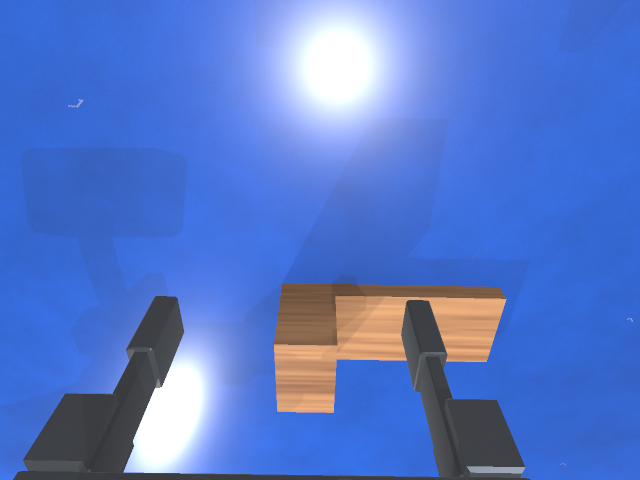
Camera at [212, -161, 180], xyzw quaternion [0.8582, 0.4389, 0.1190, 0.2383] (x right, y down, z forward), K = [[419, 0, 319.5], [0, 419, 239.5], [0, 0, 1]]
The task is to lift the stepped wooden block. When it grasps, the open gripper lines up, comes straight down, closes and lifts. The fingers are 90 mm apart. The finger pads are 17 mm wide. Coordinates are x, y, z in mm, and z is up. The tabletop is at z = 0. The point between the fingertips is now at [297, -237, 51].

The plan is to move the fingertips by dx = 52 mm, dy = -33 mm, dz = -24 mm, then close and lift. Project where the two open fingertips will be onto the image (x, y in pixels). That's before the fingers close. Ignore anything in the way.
[221, 373] and [391, 376]

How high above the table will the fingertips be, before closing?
27 mm

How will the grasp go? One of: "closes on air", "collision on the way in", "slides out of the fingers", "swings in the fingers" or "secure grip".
secure grip

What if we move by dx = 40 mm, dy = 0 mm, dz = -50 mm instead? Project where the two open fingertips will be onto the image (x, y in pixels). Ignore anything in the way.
[260, 298] and [424, 301]

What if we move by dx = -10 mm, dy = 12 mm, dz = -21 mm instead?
[197, 255] and [406, 259]

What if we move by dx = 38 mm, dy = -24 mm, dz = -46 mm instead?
[224, 321] and [386, 323]

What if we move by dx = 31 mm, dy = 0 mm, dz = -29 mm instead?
[244, 315] and [425, 318]
